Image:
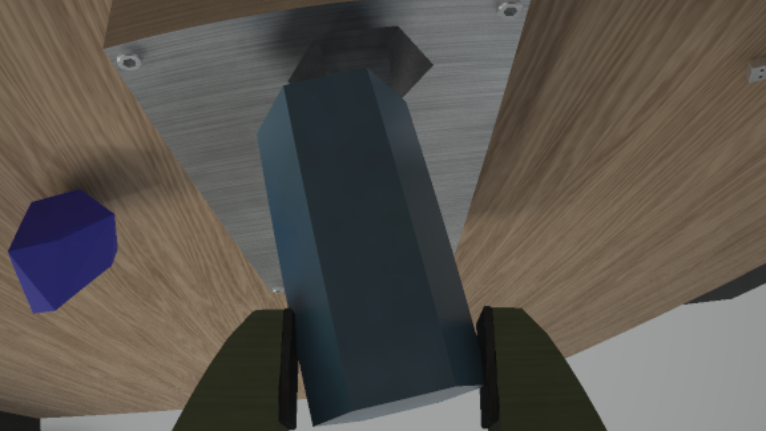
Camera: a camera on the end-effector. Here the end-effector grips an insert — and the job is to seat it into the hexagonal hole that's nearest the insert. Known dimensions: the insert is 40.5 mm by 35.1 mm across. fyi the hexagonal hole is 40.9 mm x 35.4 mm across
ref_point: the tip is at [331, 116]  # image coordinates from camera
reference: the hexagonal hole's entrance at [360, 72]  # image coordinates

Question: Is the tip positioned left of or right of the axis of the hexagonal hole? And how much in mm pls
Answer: left, 9.3 mm
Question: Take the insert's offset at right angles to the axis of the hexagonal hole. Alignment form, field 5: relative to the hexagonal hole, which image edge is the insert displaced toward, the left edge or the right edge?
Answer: Left edge
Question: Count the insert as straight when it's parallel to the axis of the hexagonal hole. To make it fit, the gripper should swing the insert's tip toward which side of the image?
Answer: Right
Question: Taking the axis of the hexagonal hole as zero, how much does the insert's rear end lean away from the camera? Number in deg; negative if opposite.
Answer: 0
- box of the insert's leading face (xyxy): [259, 69, 401, 155]
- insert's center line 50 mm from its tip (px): [374, 293]
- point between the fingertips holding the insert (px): [388, 315]
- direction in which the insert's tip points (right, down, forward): [-0.23, -0.94, 0.25]
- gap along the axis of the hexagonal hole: 14.4 mm
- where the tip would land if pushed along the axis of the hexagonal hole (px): [327, 74]
